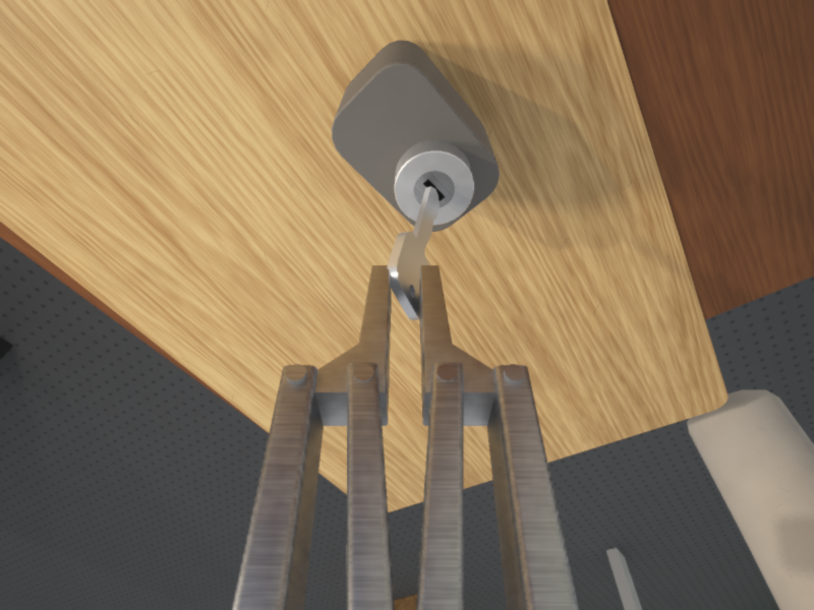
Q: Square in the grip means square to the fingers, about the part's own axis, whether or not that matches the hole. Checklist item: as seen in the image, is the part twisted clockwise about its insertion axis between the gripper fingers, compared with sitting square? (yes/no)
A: No
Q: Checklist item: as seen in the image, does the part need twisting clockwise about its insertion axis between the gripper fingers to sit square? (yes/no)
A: Yes
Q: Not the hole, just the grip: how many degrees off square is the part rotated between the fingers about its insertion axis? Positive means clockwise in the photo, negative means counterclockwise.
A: -23°
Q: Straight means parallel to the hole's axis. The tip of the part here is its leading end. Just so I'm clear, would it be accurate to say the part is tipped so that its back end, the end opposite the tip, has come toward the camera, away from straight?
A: No
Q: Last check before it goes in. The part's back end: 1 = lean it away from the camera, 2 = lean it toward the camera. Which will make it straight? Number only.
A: 2
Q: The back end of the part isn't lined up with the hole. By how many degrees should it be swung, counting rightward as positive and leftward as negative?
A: +12°
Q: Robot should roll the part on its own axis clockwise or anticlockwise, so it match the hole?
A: anticlockwise
